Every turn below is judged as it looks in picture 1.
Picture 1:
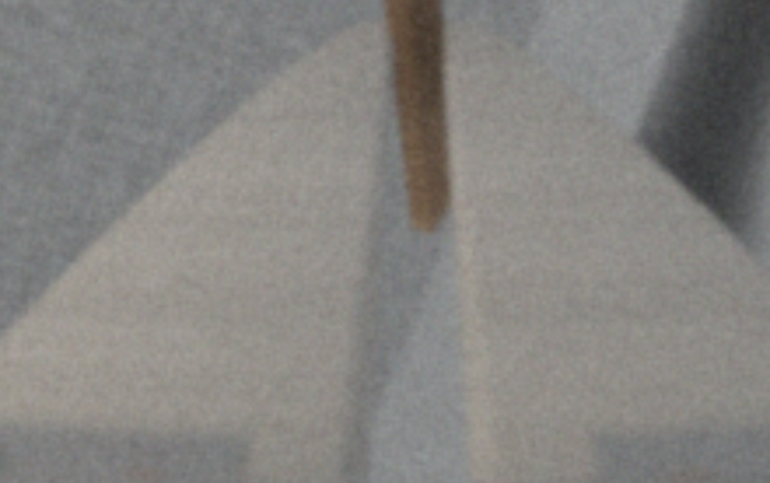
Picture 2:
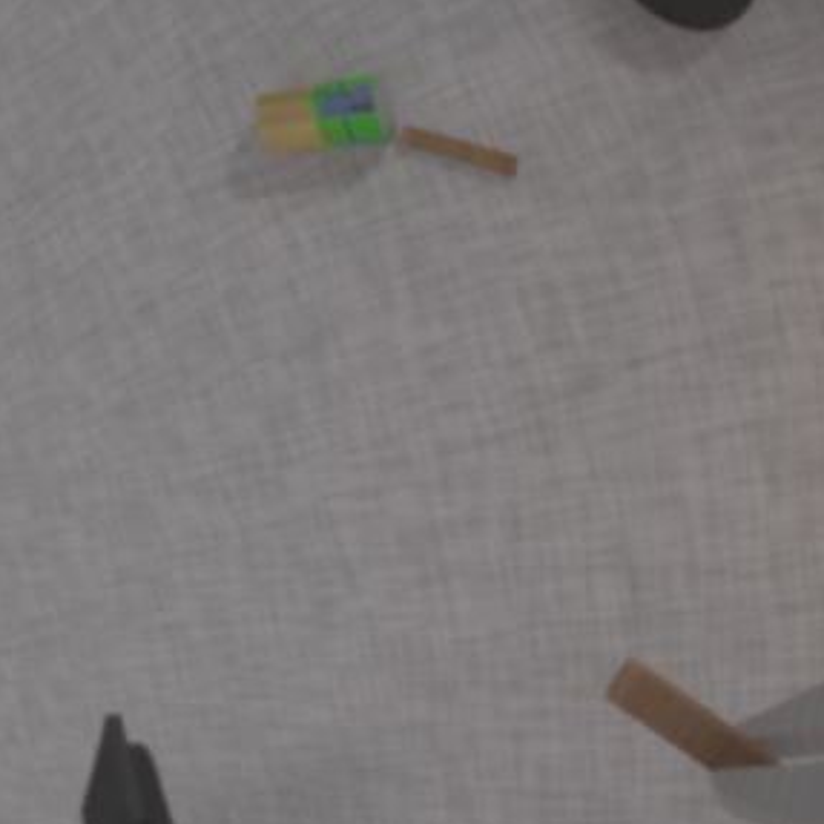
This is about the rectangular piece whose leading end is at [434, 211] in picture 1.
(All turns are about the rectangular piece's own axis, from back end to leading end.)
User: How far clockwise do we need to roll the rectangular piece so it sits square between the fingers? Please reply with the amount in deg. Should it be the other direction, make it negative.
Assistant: -27
